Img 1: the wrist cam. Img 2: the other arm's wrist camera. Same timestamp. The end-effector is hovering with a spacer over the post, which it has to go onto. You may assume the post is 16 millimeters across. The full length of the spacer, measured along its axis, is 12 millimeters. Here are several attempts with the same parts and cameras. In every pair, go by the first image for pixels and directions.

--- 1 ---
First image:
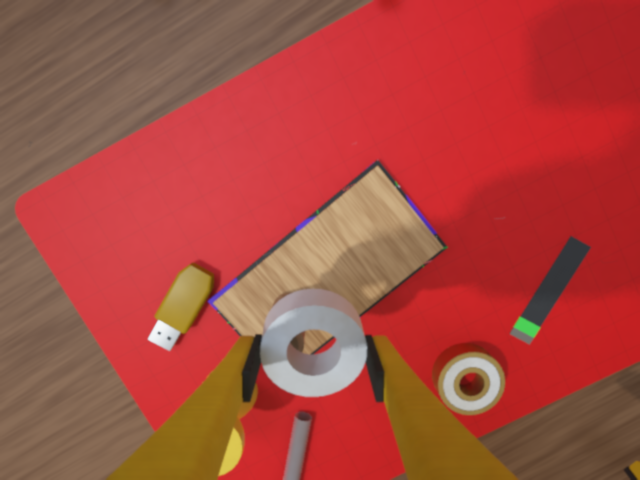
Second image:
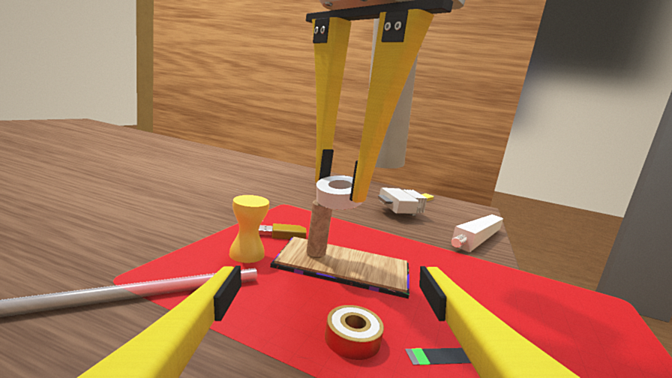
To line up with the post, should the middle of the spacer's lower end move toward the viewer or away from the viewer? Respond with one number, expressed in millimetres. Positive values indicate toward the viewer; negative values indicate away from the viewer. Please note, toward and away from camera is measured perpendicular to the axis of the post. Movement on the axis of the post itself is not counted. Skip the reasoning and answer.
-7.9
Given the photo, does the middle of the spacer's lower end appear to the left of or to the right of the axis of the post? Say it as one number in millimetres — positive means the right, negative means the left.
+10.5
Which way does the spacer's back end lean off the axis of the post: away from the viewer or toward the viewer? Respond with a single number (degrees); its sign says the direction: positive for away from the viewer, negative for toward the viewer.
+11

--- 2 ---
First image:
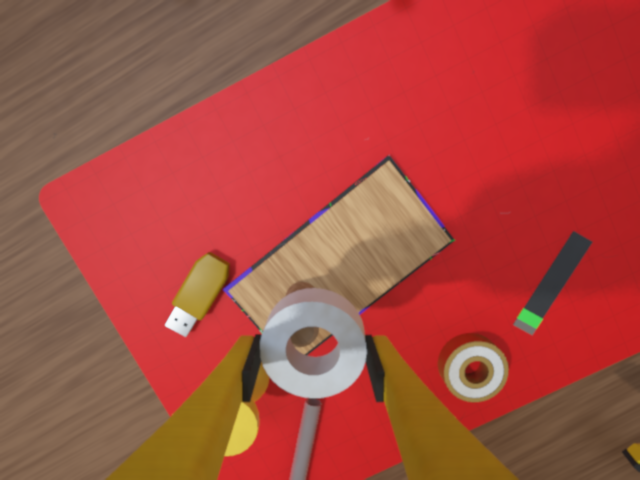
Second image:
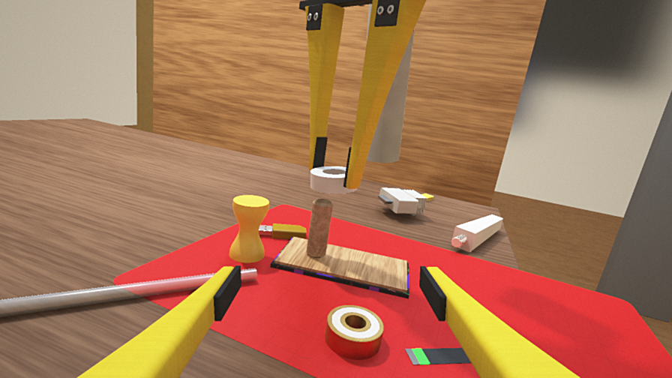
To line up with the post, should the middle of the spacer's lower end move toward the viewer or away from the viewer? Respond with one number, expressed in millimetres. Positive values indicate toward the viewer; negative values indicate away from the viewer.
-3.6
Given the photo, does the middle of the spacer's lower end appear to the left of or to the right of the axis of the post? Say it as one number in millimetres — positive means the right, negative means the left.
+6.1
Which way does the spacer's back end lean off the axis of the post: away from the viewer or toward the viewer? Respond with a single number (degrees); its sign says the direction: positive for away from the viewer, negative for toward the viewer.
+6
